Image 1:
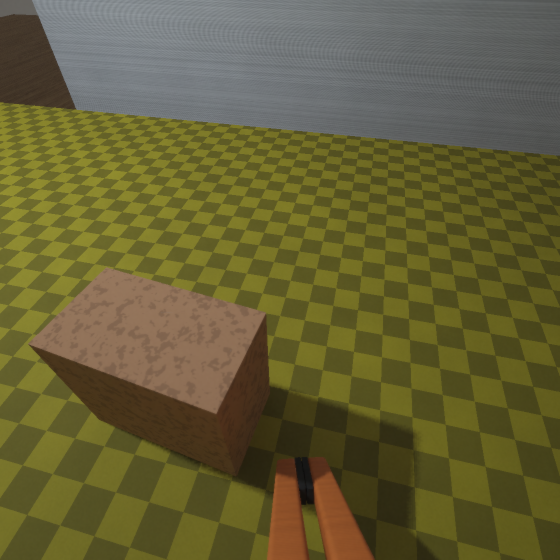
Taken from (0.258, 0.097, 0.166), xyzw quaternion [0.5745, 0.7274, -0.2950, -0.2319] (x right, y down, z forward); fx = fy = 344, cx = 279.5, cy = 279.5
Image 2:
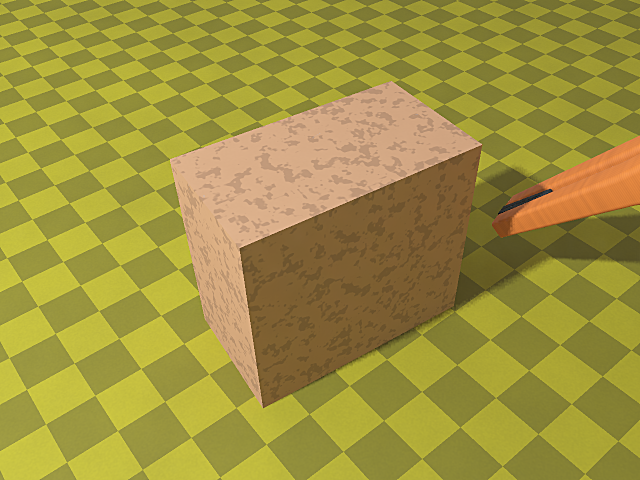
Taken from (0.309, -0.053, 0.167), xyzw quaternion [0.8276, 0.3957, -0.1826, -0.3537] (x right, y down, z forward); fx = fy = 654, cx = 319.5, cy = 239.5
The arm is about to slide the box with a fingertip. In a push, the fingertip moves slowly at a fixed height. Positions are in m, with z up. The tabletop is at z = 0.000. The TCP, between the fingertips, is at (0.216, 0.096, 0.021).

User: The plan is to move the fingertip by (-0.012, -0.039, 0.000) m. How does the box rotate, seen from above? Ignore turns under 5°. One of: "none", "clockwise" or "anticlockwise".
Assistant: none

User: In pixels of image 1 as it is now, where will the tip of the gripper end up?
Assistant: (217, 410)

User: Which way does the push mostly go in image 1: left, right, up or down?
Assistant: left

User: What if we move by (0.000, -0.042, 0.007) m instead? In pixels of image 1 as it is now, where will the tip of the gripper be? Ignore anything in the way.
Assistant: (195, 431)

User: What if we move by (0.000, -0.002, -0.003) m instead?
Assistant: (295, 465)

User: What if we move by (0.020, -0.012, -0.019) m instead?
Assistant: (258, 524)
